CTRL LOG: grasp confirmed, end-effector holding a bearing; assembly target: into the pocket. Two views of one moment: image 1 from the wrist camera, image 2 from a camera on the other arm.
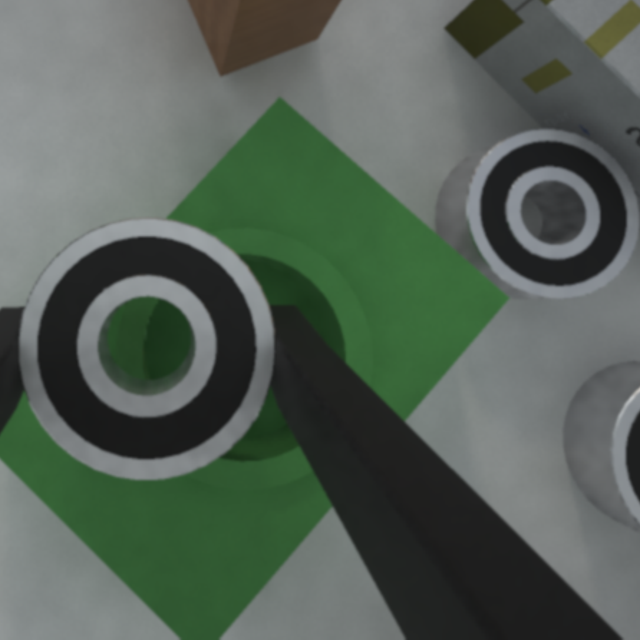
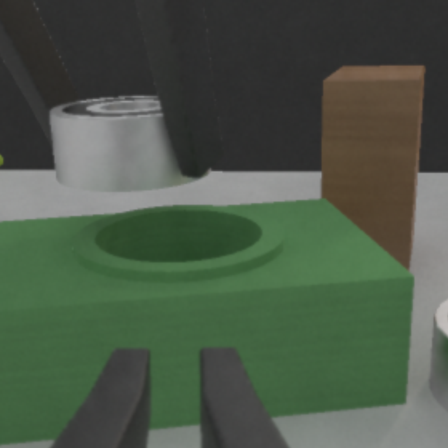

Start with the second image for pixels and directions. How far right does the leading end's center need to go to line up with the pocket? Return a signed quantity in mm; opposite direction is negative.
11.6
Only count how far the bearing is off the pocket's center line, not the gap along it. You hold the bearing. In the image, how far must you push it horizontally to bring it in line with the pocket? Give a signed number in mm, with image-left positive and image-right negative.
-11.6 mm
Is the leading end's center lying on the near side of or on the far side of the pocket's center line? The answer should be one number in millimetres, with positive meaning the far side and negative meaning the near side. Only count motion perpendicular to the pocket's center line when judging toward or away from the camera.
18.2
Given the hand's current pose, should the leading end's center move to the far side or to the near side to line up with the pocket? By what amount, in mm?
18.2 mm to the near side
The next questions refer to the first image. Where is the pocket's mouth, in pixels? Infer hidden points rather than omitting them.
x=244, y=355
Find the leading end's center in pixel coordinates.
x=149, y=337
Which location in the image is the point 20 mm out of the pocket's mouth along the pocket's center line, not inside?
x=257, y=366
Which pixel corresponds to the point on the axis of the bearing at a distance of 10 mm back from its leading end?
x=148, y=341
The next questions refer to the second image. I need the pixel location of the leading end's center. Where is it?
x=134, y=172
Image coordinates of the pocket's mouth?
x=178, y=233
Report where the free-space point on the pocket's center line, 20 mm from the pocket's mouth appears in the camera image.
x=175, y=161
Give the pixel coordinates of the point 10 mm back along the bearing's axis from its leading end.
x=131, y=138
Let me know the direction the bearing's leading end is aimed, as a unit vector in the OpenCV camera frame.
[0.04, 0.95, 0.32]
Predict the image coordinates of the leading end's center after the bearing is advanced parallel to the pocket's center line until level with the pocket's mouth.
x=137, y=216
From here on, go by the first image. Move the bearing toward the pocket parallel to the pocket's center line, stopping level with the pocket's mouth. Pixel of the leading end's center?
x=150, y=332
